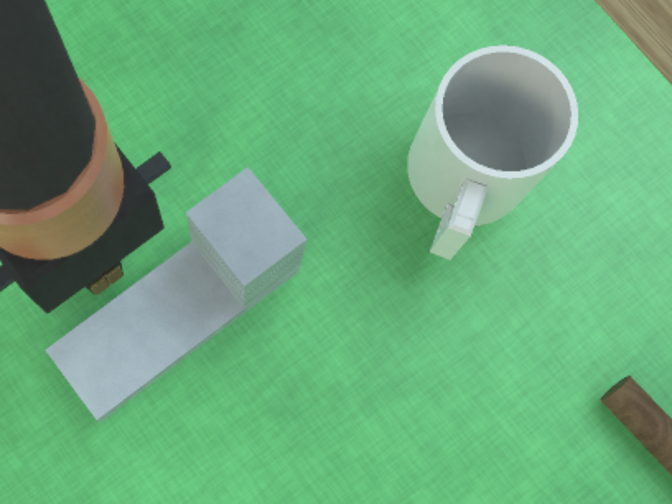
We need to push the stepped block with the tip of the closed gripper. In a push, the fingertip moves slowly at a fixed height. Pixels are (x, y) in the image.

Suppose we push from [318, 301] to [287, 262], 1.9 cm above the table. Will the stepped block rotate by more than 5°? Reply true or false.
true
